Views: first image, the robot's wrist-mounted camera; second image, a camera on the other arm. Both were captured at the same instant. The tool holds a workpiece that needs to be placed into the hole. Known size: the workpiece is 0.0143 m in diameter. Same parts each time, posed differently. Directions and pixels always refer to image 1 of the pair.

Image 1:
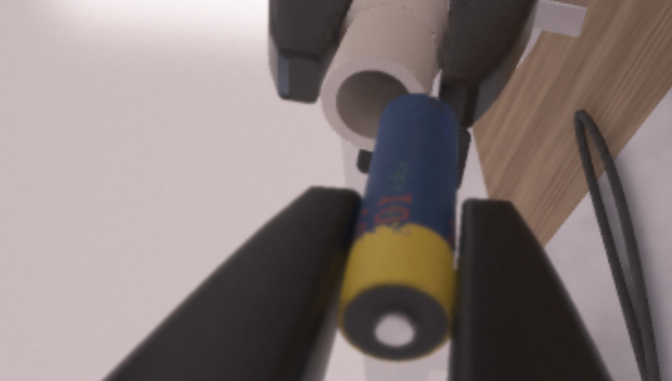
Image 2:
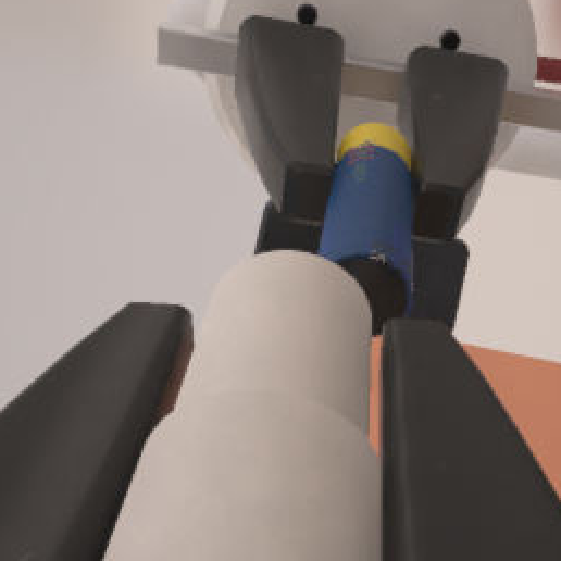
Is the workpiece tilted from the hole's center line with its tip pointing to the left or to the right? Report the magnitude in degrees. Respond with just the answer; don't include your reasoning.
1° left
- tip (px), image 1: [419, 127]

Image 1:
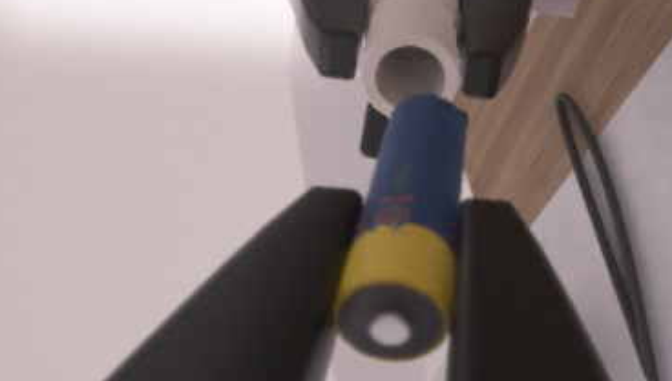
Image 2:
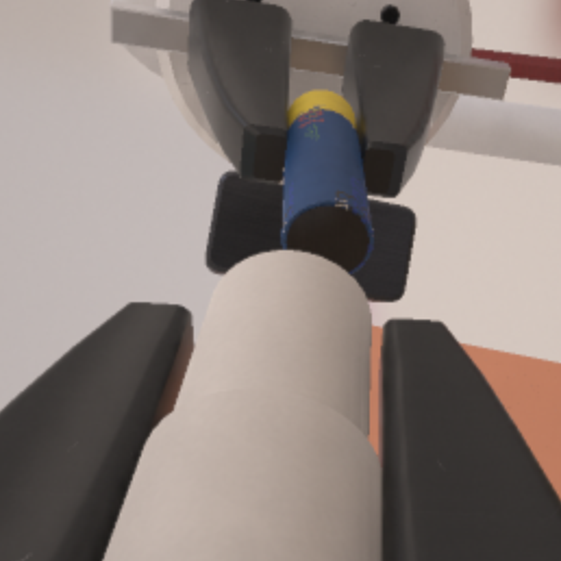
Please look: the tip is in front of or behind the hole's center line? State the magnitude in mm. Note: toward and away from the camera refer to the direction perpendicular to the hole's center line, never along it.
1.1 mm in front
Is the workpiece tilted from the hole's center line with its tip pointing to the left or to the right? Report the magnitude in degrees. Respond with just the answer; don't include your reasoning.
5° right
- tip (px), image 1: [427, 128]
